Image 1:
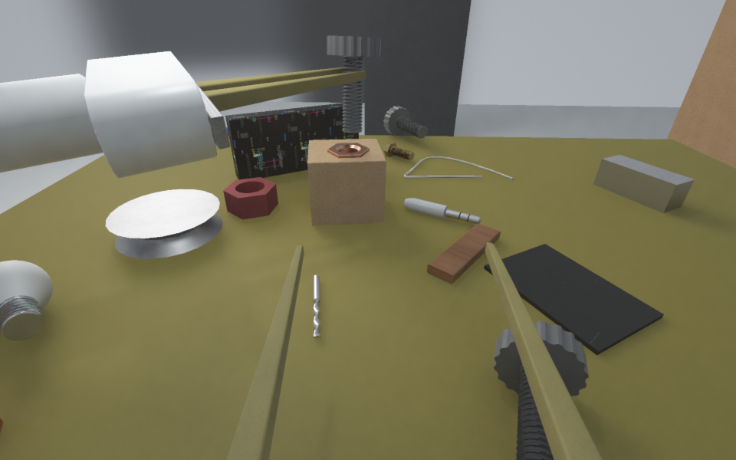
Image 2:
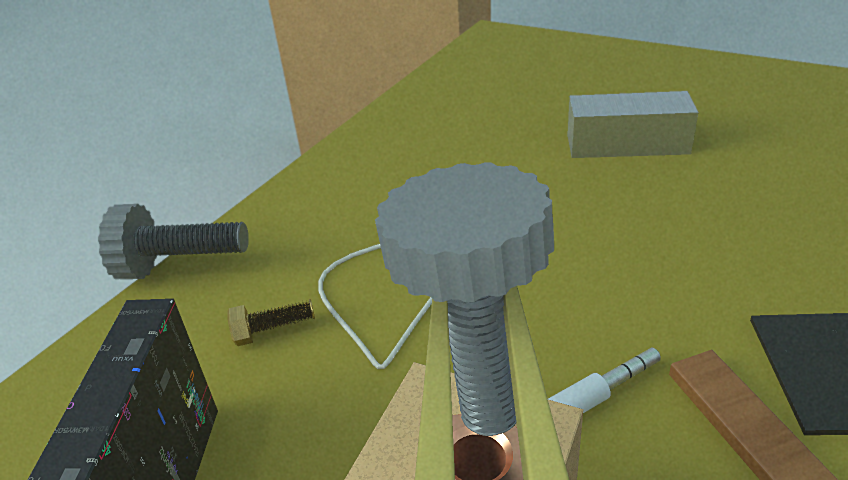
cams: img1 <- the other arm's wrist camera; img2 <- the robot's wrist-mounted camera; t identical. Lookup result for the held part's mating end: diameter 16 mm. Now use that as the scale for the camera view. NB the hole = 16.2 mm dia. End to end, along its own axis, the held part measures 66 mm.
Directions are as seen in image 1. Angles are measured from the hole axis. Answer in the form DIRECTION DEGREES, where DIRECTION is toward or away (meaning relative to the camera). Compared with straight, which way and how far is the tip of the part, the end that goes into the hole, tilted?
toward 5
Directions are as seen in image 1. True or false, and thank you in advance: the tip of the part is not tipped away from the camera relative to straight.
True
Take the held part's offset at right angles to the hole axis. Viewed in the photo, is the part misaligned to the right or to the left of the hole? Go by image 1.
Right
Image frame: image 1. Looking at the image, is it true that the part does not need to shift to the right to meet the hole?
Yes
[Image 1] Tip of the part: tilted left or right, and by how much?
Left by 2°
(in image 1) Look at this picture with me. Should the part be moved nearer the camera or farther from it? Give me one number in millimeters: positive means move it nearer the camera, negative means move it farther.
-3.2 mm
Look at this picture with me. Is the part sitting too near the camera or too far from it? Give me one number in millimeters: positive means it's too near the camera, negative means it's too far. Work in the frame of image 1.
+3.2 mm
